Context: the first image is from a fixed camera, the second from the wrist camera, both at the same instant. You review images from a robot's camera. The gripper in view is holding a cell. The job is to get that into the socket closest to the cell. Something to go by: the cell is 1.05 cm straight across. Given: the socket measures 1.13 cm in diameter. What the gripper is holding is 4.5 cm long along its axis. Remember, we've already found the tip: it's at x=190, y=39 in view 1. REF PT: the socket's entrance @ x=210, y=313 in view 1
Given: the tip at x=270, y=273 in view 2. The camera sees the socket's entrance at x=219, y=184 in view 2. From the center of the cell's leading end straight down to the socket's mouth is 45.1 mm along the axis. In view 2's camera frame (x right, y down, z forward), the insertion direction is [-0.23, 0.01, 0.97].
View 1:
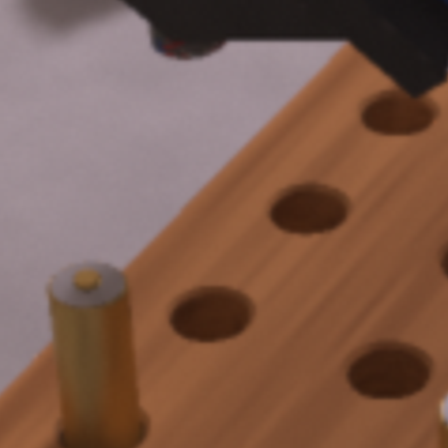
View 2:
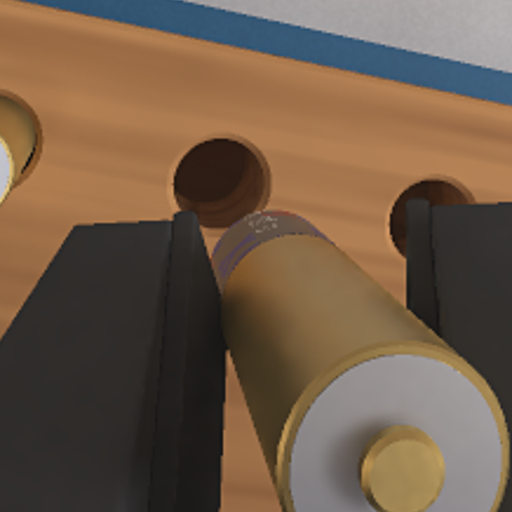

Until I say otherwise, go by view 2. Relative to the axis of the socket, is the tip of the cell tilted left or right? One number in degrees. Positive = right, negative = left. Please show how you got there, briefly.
Tip at x=270, y=273
30 mm back along its center line: x=337, y=374
If it were straight, that would be at x=348, y=400
The difference has a component of 11.0 px left
At about 17.52 px/mm, that's 11.0 / 17.52 = 0.6 mm
Its rear end leans asin(0.6 / 30) = 1° that way, so its tip points right
So: 1

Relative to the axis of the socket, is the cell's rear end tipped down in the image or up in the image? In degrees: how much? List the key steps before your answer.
Tip at x=270, y=273
30 mm back along its center line: x=337, y=374
If it were straight, that would be at x=348, y=400
The difference has a component of 26.7 px up in the image
At about 17.96 px/mm, that's 26.7 / 17.96 = 1.5 mm
Its rear end leans asin(1.5 / 30) = 3° that way, so its tip points down in the image
So: Up, 3°

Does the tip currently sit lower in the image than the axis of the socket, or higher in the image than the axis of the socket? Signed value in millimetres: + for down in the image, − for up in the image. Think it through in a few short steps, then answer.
Tip at x=270, y=273, socket at x=219, y=184
Gap along the axis ≈ 45.1 mm
Pushed straight in, it lands at x=217, y=186
Its miss has a component of 1.4 px down in the image
Scale that way ≈ 8.09 px/mm
Offset = 1.4 / 8.09 = 0.2 mm
So: 0.2
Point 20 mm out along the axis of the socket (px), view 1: x=201, y=196
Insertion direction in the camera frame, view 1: [0.01, 0.76, 0.65]
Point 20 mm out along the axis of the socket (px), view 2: x=238, y=214
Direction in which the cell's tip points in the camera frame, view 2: [-0.21, 0.06, 0.98]
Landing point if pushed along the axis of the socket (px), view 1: x=210, y=314
